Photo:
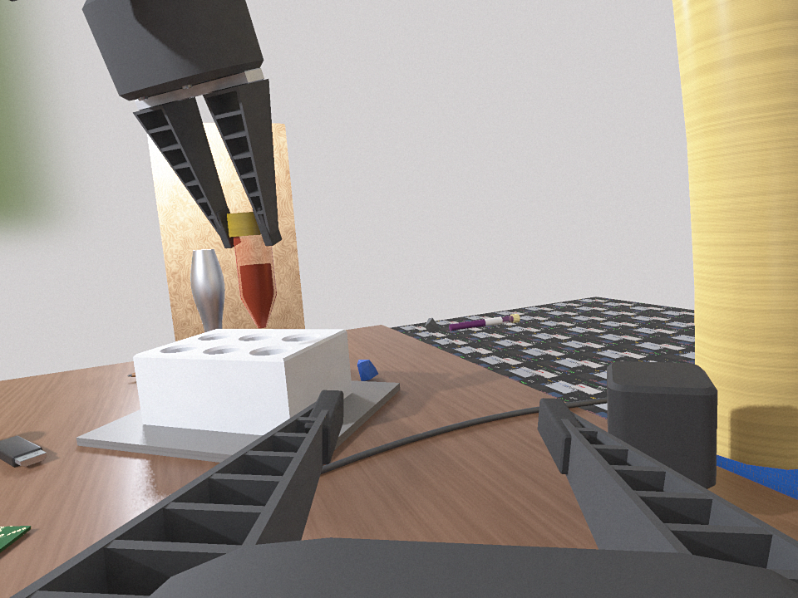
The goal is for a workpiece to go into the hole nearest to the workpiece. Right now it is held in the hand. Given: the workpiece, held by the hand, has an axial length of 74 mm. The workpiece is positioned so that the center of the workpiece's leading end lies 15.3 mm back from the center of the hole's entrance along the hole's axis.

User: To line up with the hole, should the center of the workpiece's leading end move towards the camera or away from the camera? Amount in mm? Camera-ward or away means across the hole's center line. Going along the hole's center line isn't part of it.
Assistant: Unclear from this view: probably between 6.0 mm towards and 7.0 mm away. I'd look again from closer, or from another side.
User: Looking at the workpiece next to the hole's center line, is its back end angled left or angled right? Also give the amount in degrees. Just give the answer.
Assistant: 0°
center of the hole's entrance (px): (270, 350)
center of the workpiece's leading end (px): (262, 327)
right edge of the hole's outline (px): (288, 348)
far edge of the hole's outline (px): (270, 346)
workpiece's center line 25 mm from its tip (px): (258, 289)
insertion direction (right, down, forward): [0.07, 0.99, 0.14]
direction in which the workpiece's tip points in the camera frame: [0.07, 0.99, 0.14]
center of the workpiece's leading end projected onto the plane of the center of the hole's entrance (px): (264, 350)
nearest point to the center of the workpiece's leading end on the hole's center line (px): (268, 327)
